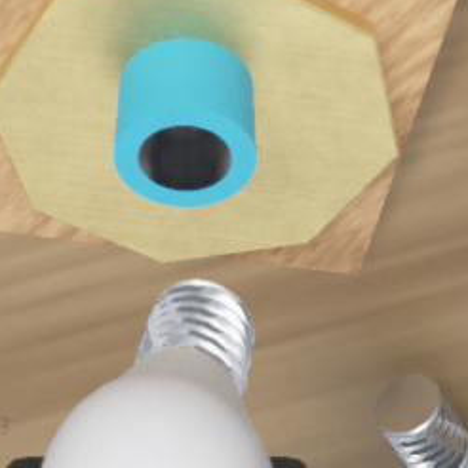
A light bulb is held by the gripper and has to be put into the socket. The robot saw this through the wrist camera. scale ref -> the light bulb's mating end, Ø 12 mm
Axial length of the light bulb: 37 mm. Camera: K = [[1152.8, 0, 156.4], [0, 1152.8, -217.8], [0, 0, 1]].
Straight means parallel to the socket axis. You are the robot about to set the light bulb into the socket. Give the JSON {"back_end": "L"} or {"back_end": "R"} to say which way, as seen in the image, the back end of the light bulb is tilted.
{"back_end": "L"}
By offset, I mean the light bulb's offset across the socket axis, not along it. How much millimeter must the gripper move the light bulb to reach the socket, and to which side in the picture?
2.4 mm to the left
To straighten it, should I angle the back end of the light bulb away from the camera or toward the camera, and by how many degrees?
Away from the camera, 18 degrees
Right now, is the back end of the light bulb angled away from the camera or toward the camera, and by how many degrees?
Toward the camera, 18 degrees
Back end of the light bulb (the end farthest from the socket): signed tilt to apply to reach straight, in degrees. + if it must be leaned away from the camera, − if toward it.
18°
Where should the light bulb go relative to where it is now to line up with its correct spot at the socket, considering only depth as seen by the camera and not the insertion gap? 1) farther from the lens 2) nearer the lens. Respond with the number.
1
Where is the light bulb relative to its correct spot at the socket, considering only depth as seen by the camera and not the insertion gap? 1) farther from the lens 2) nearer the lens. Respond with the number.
2
